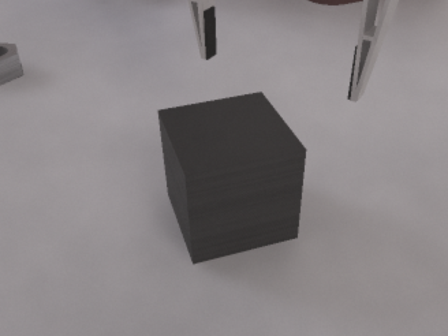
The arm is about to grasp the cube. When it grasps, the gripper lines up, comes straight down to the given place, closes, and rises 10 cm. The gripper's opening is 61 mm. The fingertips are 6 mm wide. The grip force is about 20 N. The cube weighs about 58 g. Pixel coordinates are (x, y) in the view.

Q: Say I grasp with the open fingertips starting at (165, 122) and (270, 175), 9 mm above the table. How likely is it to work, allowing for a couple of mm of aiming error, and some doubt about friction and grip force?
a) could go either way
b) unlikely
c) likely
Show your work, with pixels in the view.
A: Way in: a finger hits the cube at (275, 111).
Answer: b
